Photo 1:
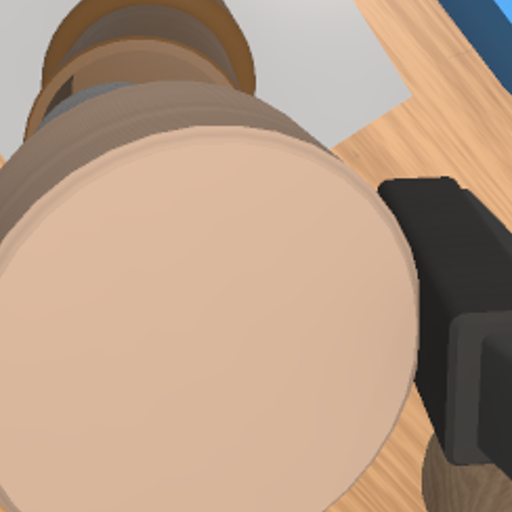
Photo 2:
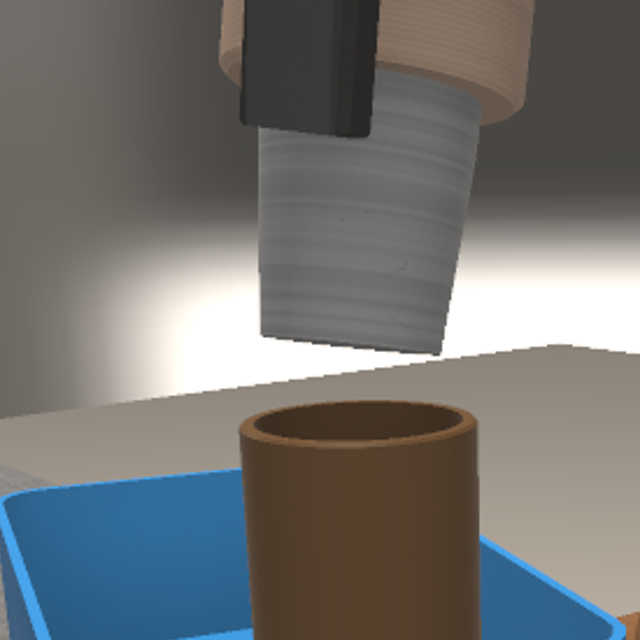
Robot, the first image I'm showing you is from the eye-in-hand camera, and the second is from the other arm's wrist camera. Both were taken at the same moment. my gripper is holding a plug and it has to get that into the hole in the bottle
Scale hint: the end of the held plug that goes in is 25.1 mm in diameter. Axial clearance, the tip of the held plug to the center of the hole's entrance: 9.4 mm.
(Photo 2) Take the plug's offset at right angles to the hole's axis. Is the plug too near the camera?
Yes
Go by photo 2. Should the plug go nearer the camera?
No
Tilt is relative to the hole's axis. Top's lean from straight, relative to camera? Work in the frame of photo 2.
9° away from the camera.
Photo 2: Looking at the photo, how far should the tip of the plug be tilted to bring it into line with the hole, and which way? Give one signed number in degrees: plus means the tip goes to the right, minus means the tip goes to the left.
7°
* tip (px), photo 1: (117, 172)
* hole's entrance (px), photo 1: (140, 151)
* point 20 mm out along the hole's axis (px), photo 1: (134, 194)
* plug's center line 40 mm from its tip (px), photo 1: (191, 328)
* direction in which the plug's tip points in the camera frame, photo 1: [-0.28, -0.17, 0.94]
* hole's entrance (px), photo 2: (359, 420)
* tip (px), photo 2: (351, 345)
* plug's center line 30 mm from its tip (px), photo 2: (373, 84)
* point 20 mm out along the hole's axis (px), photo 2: (352, 252)
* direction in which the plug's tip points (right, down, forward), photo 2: [-0.10, 0.99, 0.11]
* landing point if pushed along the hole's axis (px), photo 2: (354, 423)
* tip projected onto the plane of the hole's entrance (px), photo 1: (121, 153)
